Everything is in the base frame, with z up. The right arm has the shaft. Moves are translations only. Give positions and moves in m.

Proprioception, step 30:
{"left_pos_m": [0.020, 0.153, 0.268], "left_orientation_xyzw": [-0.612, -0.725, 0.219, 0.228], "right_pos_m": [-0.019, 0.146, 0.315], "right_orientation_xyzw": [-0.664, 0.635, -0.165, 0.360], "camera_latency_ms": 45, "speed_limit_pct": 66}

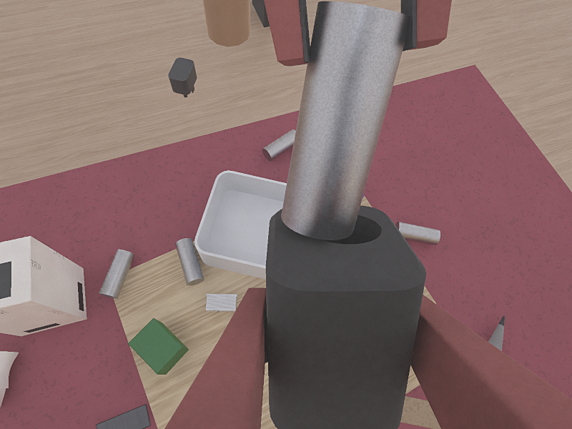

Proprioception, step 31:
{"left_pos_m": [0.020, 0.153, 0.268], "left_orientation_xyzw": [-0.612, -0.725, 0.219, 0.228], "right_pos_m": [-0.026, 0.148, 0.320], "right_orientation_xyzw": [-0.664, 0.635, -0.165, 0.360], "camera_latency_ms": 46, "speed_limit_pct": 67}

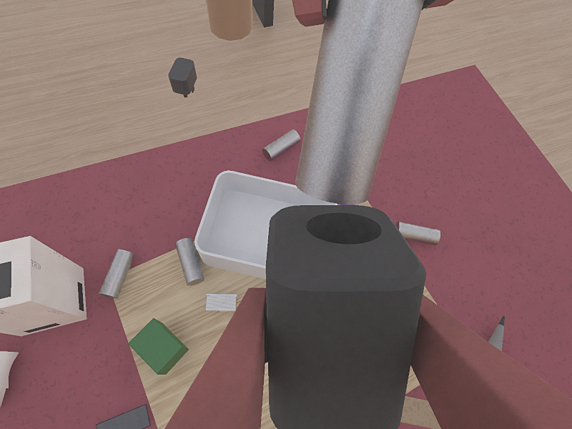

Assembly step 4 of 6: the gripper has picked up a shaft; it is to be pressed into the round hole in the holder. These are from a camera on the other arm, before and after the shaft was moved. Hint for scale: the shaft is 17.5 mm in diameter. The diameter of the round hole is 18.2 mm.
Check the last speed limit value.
67%
